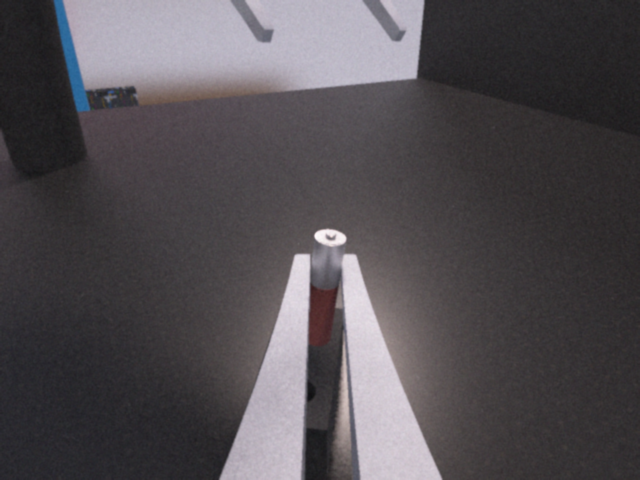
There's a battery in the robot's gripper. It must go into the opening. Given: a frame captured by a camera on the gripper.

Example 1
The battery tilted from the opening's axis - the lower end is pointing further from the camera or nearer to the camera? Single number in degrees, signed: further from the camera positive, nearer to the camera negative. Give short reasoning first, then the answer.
Lower end at [316, 337]
30 mm back along its center line: [325, 271]
If it were straight, that would be at [316, 270]
The difference has a component of 0.6 px nearer to the camera
At about 1.6 px/mm, that's 0.6 / 1.6 = 0.4 mm
Its back end leans asin(0.4 / 30) = 1° that way, so its lower end points further from the camera
So: +1

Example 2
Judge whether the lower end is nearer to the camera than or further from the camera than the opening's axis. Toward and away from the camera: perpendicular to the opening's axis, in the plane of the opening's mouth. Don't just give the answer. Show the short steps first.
Lower end at [316, 337], opening at [301, 391]
Gap along the axis ≈ 32.0 mm
Pushed straight in, it lands at [317, 396]
Its miss has a component of 5.3 px nearer to the camera
Scale that way ≈ 1.89 px/mm
Offset = 5.3 / 1.89 = 2.8 mm
So: Nearer

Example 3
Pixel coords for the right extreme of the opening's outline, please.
[316, 390]

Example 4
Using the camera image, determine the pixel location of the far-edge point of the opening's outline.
[301, 380]

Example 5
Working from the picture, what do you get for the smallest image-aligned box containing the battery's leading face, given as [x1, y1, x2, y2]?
[303, 328, 329, 346]

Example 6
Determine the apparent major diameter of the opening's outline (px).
29 px

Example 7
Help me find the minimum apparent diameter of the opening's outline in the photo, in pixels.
23 px

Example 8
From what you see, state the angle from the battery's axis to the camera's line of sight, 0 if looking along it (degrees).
48°

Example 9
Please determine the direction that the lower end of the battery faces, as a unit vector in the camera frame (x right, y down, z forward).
[-0.11, 0.86, 0.50]
